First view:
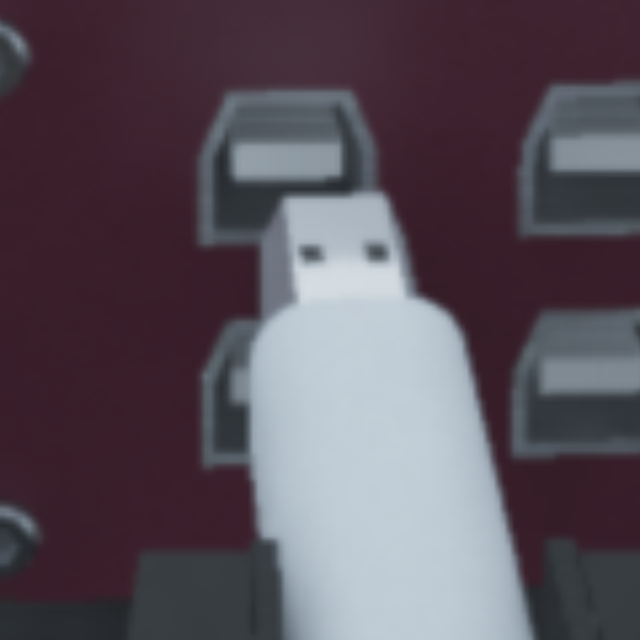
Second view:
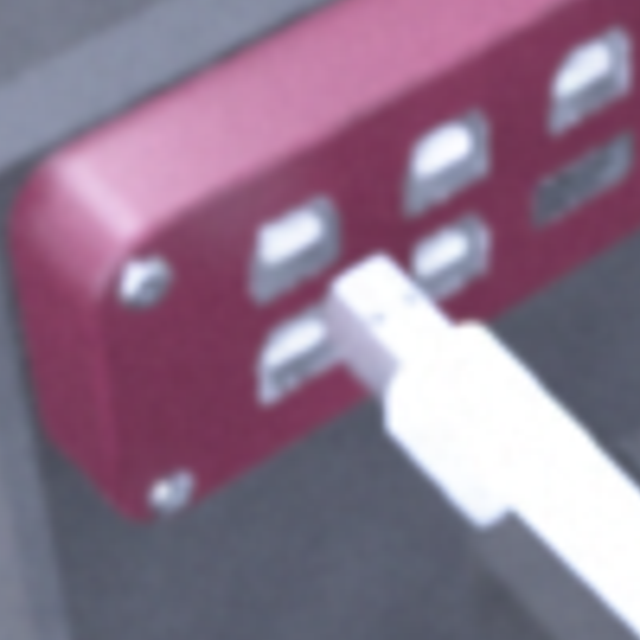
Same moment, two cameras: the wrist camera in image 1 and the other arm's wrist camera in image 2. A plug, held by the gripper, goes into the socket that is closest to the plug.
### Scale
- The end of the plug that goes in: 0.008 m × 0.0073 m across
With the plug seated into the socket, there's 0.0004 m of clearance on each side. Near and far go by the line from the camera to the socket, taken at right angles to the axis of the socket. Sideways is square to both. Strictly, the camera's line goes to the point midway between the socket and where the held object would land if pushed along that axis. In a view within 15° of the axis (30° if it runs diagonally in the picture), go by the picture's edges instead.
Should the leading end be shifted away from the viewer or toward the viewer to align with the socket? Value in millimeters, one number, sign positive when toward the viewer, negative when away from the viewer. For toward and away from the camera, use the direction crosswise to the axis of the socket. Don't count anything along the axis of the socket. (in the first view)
2
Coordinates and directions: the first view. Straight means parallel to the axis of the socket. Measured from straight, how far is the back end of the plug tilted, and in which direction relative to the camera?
8°, away from the camera
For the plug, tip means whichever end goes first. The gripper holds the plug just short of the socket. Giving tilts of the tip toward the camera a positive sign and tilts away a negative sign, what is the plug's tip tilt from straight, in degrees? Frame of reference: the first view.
+8°
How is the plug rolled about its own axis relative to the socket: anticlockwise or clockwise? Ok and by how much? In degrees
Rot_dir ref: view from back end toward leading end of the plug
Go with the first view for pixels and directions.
0 deg
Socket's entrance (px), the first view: (288, 167)
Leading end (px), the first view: (332, 248)
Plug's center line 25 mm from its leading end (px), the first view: (384, 562)
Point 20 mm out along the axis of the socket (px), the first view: (321, 336)
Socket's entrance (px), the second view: (295, 247)
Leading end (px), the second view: (354, 291)
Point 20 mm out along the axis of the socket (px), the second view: (427, 370)
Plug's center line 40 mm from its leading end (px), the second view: (625, 583)
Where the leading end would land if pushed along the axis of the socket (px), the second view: (312, 252)
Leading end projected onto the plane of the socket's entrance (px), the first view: (320, 196)
